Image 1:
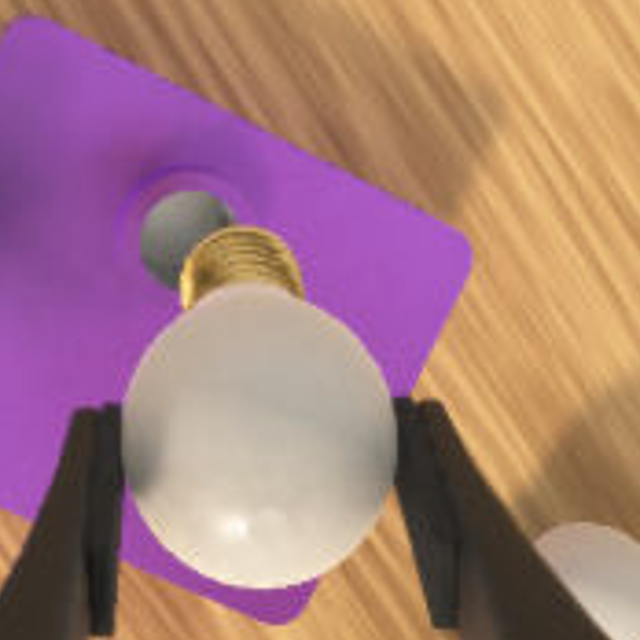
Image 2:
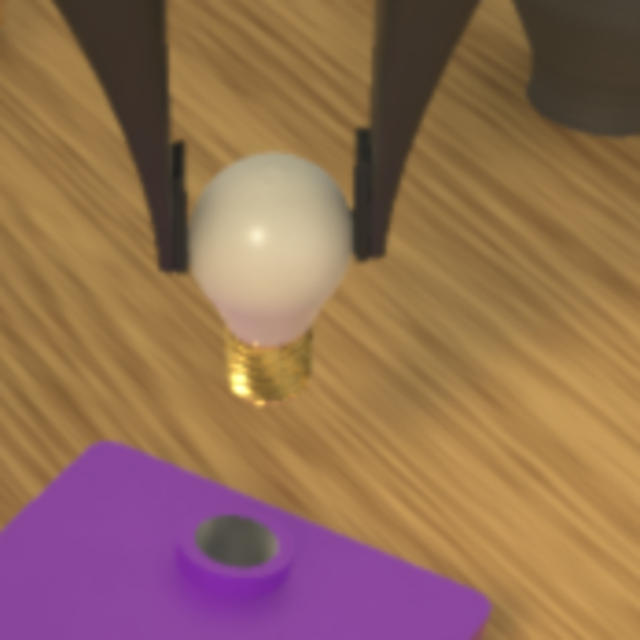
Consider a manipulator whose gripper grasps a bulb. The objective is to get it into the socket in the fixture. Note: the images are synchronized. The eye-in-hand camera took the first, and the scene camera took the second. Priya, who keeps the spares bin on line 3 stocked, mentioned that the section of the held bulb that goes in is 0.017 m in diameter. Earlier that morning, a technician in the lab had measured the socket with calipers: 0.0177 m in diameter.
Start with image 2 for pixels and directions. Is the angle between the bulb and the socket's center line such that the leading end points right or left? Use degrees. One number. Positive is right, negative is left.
8
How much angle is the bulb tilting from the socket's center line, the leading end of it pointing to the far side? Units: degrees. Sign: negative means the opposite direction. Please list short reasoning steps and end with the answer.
If it were straight, the bulb would be seen about 57° from end-on
It's seen about 44° from end-on
Its back end leans 57 - 44 = 13° to the near side, so its leading end points to the far side
Final answer: 13
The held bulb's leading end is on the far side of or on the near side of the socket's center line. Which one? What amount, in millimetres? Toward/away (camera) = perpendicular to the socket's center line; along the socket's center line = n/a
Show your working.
Image 2: leading end at (269, 375), socket at (236, 541)
Image 1: leading end at (241, 277), socket at (190, 241)
Let g be the gap along the axis, d the offset away from image 2's camera, and s the offset to the right in image 2
s ≈ 0.0 mm
In image 2 it looks 33.1 mm out along the axis: 0.8 g + 0.6 d = 33.1
In image 1 it looks 8.2 mm out along the axis: 0.29 g - 0.7 d + 0.66 s = 8.2
Solving: g = 38.3 mm, d = 4.1 mm
Final answer: 4.1 mm to the far side
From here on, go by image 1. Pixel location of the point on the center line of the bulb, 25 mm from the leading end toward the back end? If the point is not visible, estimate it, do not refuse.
(252, 377)
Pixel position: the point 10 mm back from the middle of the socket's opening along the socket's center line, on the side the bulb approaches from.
(201, 256)
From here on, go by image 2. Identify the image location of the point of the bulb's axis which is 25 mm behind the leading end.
(269, 283)
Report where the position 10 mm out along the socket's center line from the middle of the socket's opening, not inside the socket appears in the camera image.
(243, 502)
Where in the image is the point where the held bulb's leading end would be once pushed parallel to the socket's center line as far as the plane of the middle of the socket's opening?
(238, 529)
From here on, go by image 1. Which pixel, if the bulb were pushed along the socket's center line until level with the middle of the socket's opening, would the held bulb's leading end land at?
(193, 218)
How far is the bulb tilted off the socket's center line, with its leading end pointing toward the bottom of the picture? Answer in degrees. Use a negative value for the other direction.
-13
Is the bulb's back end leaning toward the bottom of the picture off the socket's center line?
Yes
